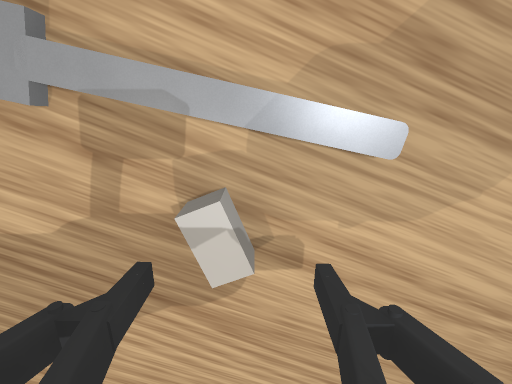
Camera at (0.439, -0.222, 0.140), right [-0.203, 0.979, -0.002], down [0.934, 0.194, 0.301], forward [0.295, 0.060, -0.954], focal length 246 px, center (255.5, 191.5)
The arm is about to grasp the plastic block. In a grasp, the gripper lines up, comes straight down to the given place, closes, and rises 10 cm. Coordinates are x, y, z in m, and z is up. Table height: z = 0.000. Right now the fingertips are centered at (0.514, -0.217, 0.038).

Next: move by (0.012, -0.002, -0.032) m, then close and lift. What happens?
It's held firmly, and lifts cleanly.

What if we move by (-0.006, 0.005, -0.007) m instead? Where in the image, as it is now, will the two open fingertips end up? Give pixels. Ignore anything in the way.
(170, 257) and (324, 258)

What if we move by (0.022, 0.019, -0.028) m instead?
(198, 281) and (324, 283)

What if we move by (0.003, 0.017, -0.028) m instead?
(200, 254) and (331, 255)

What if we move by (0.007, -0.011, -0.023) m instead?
(148, 256) and (283, 258)

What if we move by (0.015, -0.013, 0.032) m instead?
(80, 355) and (289, 357)
